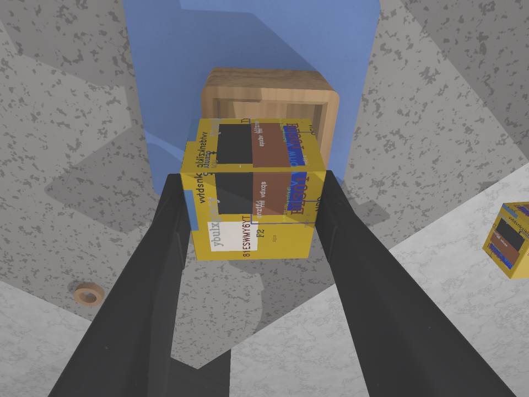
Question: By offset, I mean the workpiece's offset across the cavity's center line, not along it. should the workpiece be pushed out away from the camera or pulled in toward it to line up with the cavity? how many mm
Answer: pushed out away from the camera, 3 mm

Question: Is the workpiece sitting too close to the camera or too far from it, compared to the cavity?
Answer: Too close

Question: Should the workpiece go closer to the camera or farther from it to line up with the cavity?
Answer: Farther

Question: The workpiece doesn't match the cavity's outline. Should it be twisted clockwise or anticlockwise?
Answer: clockwise

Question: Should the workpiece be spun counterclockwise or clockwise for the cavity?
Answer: Clockwise

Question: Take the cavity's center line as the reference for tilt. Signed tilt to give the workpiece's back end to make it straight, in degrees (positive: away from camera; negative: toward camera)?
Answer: -10°

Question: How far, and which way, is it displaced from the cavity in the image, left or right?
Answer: 9 mm left
